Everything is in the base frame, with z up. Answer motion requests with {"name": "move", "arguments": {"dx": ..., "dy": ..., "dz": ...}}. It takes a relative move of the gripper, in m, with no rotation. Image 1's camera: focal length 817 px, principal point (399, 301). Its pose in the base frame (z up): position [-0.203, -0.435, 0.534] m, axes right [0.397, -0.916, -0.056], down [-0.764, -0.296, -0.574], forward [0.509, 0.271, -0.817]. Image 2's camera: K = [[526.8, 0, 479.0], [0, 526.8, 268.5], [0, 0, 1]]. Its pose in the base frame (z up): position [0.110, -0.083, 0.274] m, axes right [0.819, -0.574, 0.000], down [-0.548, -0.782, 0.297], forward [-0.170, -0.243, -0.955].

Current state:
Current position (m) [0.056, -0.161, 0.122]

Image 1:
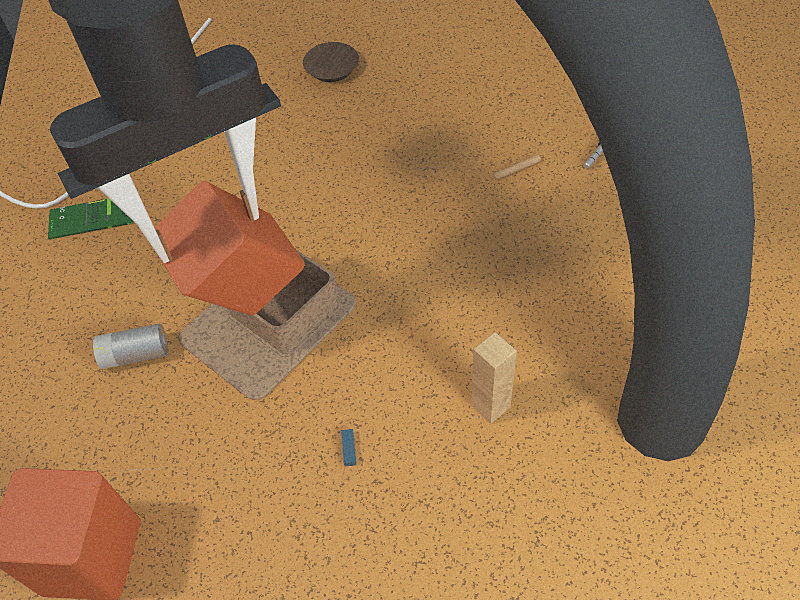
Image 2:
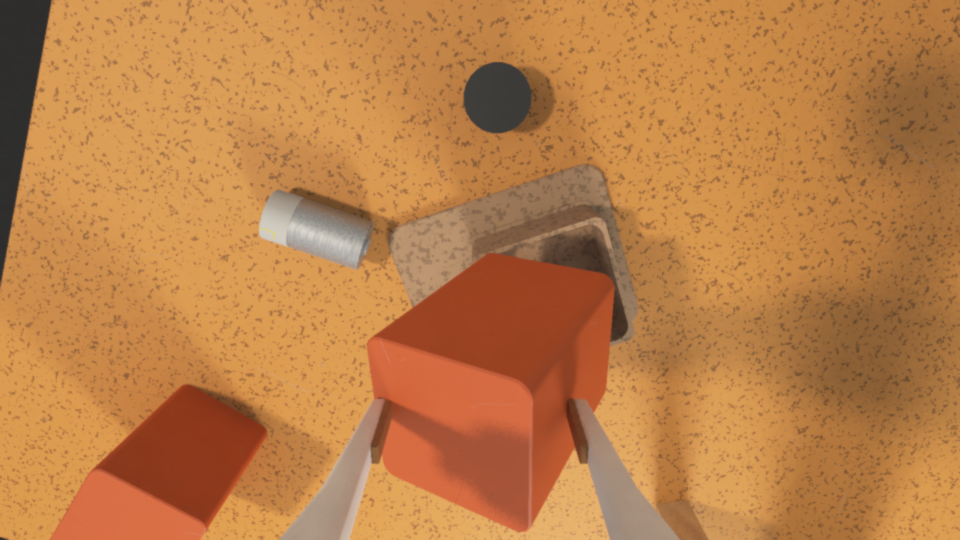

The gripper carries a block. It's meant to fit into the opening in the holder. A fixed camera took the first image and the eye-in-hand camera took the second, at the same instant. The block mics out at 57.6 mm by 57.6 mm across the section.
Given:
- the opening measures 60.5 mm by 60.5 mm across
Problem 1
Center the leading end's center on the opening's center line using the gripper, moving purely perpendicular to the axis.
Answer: {"name": "move", "arguments": {"dx": 0.007, "dy": -0.005, "dz": 0.000}}

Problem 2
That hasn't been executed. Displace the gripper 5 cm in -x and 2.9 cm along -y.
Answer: {"name": "move", "arguments": {"dx": -0.050, "dy": -0.029, "dz": 0.000}}
